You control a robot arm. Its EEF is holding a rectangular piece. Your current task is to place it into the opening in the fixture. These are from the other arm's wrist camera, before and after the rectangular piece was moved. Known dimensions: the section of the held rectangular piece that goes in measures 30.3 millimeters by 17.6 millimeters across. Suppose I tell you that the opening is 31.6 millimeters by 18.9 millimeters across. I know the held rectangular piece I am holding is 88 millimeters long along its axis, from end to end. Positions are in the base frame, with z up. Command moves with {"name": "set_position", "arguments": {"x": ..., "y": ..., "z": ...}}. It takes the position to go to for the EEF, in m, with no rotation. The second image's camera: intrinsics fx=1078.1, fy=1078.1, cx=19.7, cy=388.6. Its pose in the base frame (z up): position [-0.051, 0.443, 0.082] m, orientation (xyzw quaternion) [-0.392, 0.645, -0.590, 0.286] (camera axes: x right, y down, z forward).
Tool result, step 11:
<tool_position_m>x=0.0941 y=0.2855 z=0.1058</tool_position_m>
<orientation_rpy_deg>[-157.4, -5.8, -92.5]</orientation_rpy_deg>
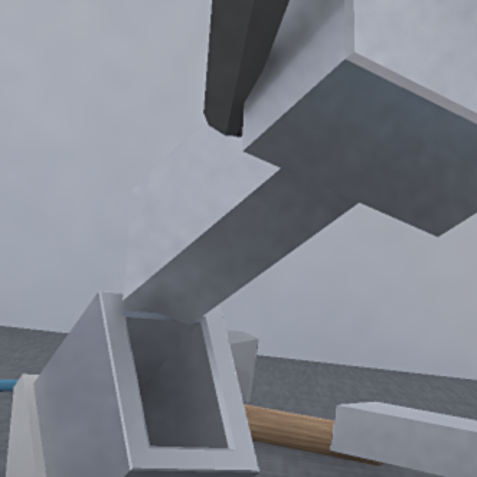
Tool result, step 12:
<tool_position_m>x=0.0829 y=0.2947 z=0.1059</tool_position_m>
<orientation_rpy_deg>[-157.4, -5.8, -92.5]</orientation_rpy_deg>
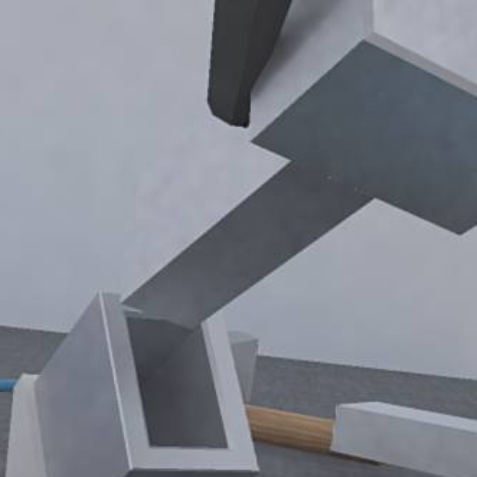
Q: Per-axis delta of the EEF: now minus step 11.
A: x=-0.0112 y=0.0092 z=0.0001

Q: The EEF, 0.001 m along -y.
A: {"name": "set_position", "arguments": {"x": 0.0829, "y": 0.2937, "z": 0.1059}}
